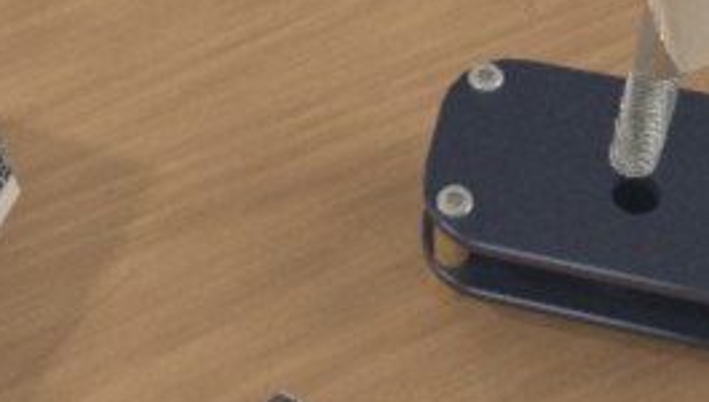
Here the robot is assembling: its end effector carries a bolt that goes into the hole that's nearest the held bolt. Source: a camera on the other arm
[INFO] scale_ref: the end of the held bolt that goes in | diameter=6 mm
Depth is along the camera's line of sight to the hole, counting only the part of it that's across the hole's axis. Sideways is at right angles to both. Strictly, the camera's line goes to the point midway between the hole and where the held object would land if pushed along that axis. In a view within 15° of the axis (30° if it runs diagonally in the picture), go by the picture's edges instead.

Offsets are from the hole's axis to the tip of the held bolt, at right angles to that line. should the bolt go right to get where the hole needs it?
yes
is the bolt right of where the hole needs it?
no
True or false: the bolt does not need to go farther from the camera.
False
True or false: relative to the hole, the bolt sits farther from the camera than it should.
False
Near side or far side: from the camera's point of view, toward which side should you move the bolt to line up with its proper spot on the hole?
Far side
